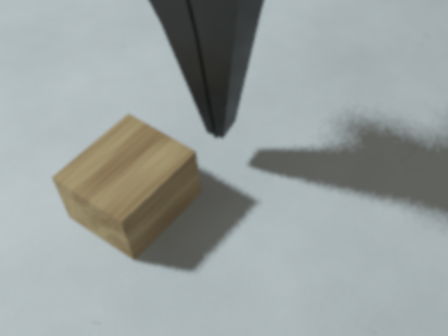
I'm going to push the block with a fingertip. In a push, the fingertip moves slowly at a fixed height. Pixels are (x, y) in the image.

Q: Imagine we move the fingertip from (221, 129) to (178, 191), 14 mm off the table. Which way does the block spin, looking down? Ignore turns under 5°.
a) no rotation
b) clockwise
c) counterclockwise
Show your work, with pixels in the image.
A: In the image, it goes mostly down.
The center of mass is at (131, 185). Projected to the push's height, it's at (129, 180).
The push's line passes right of the center of mass.
Pushing down, right of the center of mass, turns it clockwise.
Answer: b
